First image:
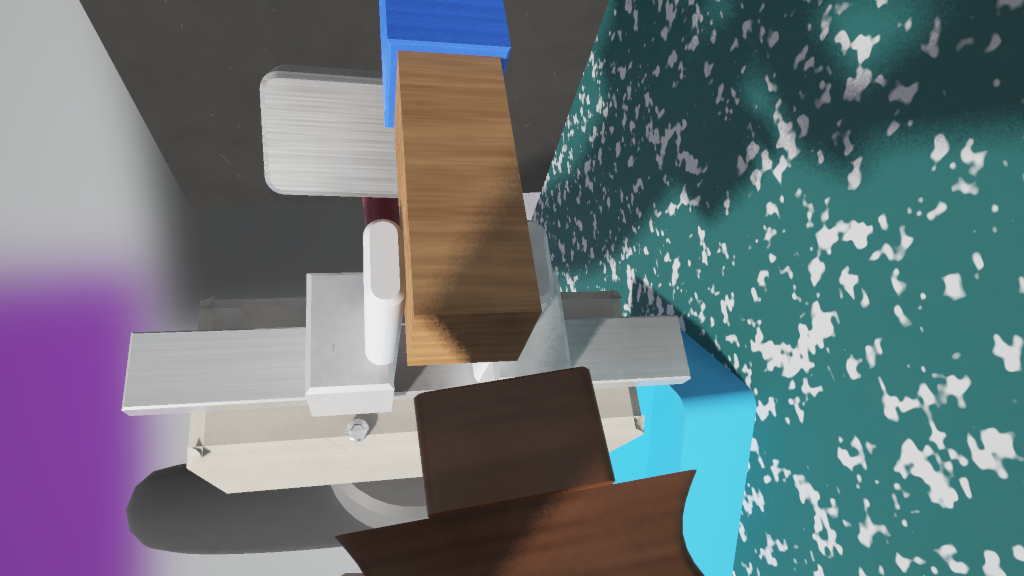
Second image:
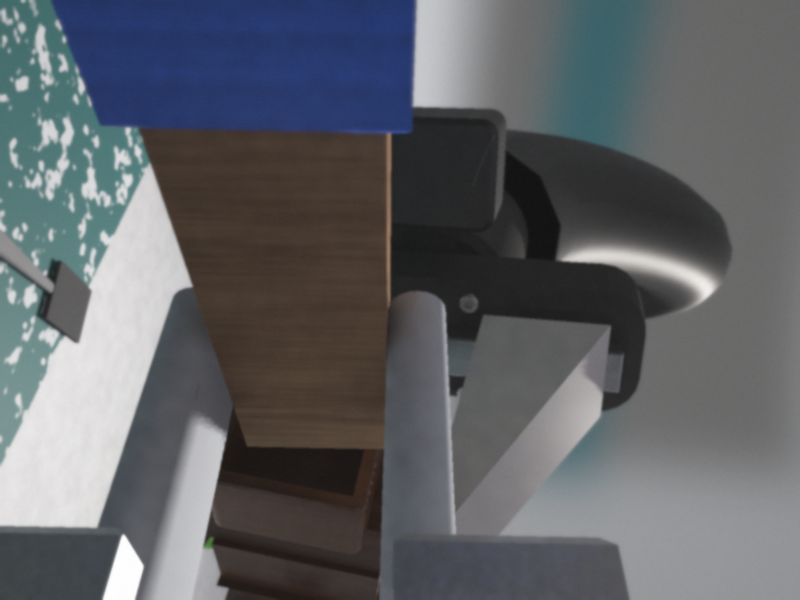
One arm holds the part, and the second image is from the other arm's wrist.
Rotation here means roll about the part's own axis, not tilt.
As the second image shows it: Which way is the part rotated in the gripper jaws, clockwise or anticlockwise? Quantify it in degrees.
2° anticlockwise
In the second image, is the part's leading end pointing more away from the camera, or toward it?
Toward
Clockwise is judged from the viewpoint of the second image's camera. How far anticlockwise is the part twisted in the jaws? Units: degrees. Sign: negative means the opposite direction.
2
